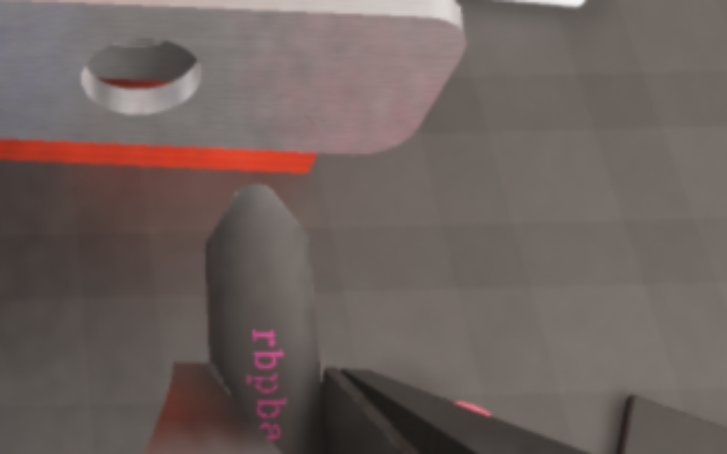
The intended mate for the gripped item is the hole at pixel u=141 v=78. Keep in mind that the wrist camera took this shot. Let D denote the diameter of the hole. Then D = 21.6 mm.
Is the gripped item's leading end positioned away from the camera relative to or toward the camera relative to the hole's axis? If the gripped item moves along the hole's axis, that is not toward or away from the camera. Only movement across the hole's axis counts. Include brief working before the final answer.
Tip at (253,194), hole at (141,78)
Gap along the axis ≈ 19.4 mm
Pushed straight in, it lands at (248,106)
Its miss has a component of 37.3 px away from the camera
Scale that way ≈ 3.37 px/mm
Offset = 37.3 / 3.37 = 11.1 mm
=> away
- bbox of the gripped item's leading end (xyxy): [234, 184, 273, 205]
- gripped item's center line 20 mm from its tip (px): (259,292)
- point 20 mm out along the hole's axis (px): (142,170)
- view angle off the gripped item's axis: 57°
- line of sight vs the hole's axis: 52°
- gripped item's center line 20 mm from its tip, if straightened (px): (259,293)
